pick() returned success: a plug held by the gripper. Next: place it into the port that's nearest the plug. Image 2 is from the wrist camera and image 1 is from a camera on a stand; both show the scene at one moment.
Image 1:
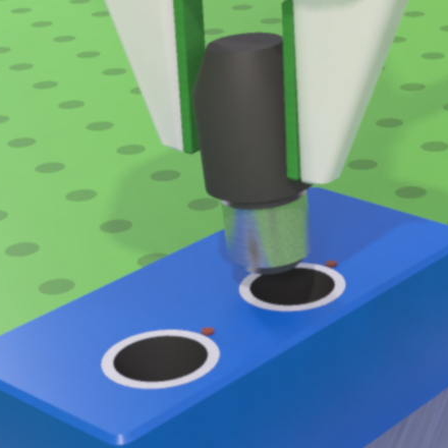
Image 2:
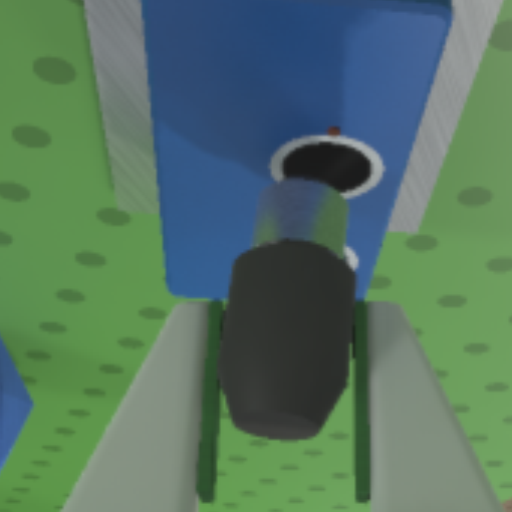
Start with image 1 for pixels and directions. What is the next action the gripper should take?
Swing the plug's back end 3° right and 2° toward the camera, pivoting on its tip. Move the plug 3.1 mm right and 1.3 mm toward the camera. Then guide it straight in.
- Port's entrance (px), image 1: x=292, y=286
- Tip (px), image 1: x=271, y=261
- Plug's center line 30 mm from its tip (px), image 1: x=249, y=84
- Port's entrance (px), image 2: x=326, y=168
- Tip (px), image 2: x=304, y=193
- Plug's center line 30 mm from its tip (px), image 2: x=281, y=379
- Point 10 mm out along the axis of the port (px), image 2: x=325, y=224
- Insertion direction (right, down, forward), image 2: [0.02, -0.86, 0.50]
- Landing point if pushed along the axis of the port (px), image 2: x=305, y=171
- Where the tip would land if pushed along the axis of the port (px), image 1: x=273, y=283

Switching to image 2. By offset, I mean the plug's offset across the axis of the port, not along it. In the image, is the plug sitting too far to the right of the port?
No

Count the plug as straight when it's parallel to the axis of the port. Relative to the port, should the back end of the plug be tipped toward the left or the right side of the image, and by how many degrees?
Toward the right side, 4 degrees

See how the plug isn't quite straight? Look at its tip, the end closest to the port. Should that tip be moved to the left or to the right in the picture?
Left

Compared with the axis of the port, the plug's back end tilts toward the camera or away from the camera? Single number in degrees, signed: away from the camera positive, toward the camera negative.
1
